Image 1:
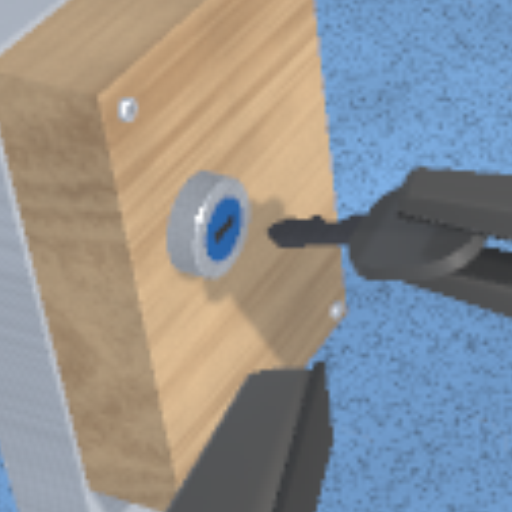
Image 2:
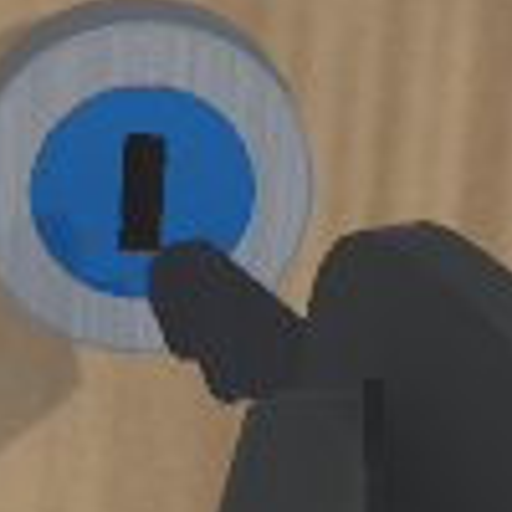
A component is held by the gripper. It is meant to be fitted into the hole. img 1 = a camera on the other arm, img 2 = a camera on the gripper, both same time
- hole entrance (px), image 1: (223, 229)
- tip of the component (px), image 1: (270, 232)
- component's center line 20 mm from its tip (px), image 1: (361, 229)
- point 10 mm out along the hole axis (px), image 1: (271, 241)
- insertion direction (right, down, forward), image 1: [-0.94, -0.25, 0.25]
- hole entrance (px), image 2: (142, 192)
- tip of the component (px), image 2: (165, 278)
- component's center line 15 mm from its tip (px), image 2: (283, 384)
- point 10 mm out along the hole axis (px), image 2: (158, 253)
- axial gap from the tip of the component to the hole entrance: 8.9 mm
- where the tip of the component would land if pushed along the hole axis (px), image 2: (150, 223)
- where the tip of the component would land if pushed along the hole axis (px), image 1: (228, 221)
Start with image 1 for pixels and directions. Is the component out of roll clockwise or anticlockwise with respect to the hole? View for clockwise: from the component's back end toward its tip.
anticlockwise
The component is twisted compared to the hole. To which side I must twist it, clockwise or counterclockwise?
Clockwise
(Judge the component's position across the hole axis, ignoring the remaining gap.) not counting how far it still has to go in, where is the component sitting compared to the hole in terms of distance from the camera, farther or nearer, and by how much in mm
farther, 0.9 mm
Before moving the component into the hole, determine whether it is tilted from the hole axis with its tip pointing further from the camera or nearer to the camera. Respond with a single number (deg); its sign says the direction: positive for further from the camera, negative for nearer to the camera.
12
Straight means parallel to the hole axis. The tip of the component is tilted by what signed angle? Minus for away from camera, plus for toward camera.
-12°
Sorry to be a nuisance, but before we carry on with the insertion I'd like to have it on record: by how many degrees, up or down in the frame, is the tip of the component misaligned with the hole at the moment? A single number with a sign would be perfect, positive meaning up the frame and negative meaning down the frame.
-13°
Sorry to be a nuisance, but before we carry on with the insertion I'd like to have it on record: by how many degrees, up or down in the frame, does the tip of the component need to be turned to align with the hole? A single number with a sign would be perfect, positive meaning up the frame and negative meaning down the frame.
+13°
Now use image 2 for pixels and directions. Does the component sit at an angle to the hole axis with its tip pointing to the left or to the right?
left
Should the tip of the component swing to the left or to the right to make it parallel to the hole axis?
right
